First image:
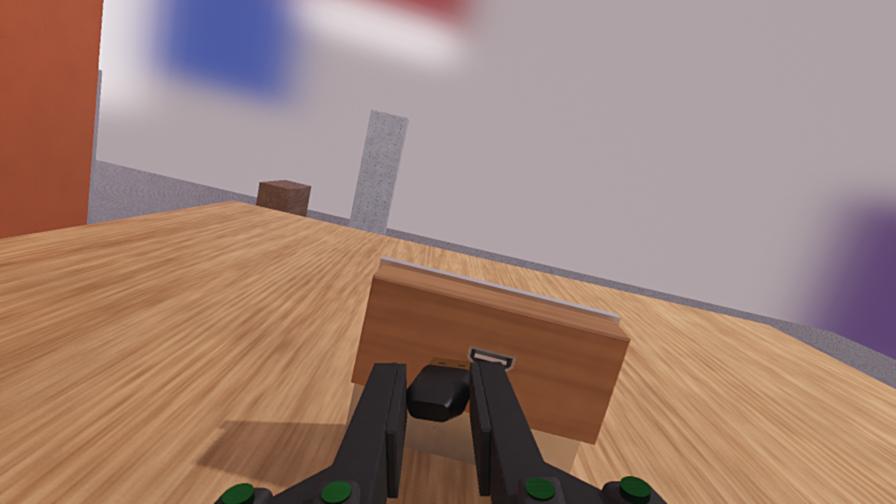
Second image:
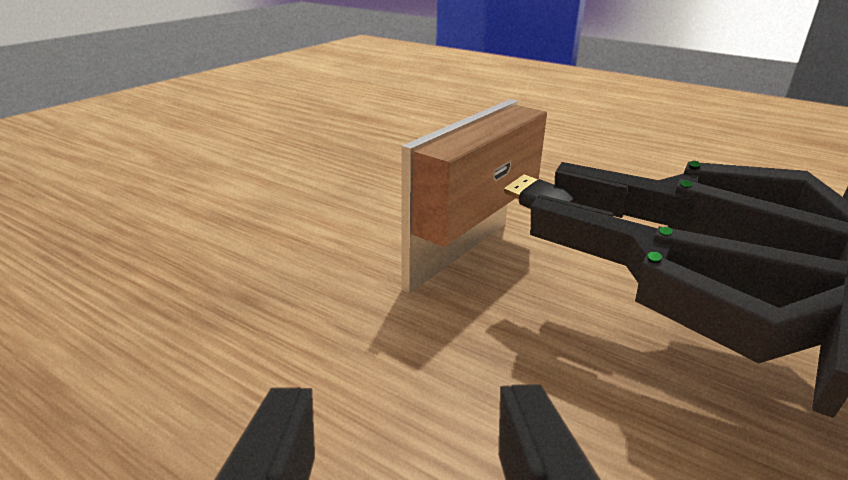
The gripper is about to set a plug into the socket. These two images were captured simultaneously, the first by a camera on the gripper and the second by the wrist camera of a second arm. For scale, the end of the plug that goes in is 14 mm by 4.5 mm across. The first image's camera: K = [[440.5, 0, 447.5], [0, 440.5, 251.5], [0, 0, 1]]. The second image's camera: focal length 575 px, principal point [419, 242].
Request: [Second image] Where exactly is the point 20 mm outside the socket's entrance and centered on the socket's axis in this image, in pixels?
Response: [539, 182]

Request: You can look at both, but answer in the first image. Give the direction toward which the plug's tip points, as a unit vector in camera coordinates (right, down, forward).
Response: [0.24, -0.14, 0.96]

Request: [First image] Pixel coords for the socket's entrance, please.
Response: [490, 360]

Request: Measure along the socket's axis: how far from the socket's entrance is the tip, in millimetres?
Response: 13 mm

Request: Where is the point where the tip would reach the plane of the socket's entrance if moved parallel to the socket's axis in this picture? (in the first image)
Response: [457, 349]

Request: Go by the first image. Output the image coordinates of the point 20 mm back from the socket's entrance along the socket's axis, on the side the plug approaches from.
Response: [492, 388]

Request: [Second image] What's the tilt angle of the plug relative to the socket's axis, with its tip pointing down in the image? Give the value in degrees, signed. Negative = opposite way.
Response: -5

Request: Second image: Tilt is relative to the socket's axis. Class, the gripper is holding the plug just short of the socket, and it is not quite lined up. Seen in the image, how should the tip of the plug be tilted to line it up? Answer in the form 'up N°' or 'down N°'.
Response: down 5°

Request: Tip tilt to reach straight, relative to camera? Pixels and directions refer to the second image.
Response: 9° toward the camera.

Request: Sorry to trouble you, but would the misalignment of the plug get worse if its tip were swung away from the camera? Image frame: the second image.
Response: Yes

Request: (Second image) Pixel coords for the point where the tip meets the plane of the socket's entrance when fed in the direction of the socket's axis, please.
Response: [489, 177]

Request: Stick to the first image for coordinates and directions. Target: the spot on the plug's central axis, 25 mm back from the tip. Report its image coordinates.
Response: [433, 403]

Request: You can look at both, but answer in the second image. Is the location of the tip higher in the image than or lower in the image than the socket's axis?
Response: Lower

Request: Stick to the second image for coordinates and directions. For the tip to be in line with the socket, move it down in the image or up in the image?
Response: Up

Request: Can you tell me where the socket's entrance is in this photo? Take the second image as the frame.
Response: [502, 171]

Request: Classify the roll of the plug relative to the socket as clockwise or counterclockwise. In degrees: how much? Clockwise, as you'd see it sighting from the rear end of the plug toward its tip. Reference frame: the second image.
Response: Counterclockwise, 12°

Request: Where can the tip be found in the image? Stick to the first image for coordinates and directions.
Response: [455, 366]

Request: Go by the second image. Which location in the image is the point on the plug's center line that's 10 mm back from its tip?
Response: [531, 192]

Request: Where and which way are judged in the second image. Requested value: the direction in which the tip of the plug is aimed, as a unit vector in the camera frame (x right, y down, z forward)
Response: [-0.67, -0.38, 0.63]

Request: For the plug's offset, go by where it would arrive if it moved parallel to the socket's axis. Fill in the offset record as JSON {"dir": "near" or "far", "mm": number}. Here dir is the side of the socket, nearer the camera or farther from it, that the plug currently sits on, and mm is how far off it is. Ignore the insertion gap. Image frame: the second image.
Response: {"dir": "near", "mm": 11}

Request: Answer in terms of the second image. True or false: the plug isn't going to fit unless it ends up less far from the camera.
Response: False

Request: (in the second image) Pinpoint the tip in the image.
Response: [513, 185]

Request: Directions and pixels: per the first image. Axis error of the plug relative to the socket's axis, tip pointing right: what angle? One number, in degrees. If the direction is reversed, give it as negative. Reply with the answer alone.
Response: 10

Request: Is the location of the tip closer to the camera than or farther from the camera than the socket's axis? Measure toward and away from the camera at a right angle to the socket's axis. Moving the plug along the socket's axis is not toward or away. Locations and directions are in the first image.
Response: Closer
